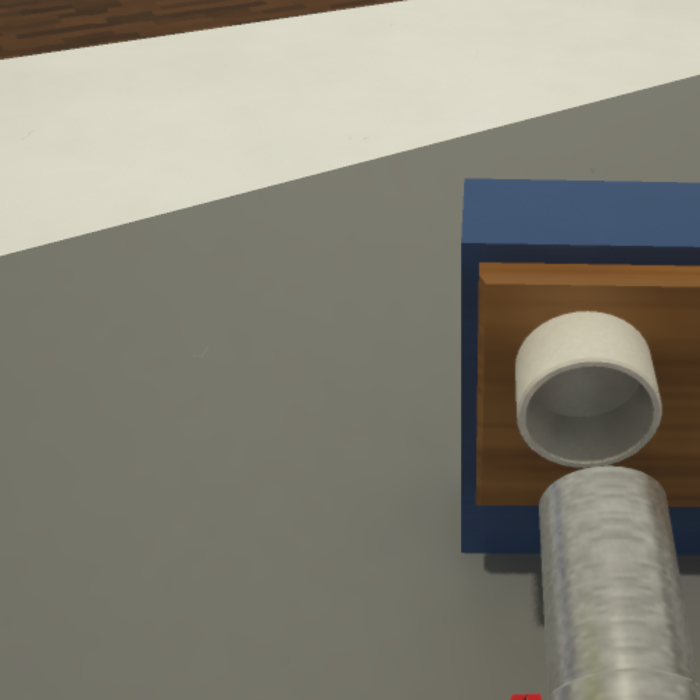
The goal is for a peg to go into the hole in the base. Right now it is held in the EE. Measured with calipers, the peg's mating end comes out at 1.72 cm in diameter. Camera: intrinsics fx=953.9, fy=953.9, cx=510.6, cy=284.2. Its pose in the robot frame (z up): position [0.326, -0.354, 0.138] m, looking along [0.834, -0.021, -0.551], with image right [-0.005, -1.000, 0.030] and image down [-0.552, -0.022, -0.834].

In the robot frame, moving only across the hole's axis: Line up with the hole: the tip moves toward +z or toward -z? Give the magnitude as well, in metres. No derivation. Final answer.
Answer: 0.0050 m +z
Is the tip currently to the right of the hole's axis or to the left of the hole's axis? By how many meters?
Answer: 0.0002 m right
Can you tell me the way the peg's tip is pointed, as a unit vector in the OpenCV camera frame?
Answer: [-0.02, -0.66, 0.75]
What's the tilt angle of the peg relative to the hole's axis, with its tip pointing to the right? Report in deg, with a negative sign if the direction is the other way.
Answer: 1.0
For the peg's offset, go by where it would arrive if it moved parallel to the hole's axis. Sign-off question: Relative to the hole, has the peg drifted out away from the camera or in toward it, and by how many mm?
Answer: Out away from the camera, 5.1 mm
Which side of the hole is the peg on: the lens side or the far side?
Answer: the far side
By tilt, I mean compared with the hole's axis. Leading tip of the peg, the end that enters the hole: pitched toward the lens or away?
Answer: Toward the lens
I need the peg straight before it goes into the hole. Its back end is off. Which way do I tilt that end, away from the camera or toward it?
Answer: Toward the camera.
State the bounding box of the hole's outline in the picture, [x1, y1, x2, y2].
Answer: [525, 366, 653, 463]
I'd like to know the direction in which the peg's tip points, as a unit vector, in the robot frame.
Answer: [0.99, 0.02, 0.14]
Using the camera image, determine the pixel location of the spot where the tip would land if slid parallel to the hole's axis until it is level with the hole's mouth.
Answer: (594, 442)
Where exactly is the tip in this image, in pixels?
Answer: (602, 506)
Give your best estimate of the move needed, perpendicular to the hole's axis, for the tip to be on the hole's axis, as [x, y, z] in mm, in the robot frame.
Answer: [0.0, 1.1, 5.0]
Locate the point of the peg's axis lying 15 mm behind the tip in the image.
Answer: (613, 608)
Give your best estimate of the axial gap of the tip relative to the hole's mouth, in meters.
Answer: 0.0123
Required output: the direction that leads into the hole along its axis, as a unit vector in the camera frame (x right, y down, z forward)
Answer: [-0.02, -0.55, 0.83]
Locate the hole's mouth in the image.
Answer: (589, 416)
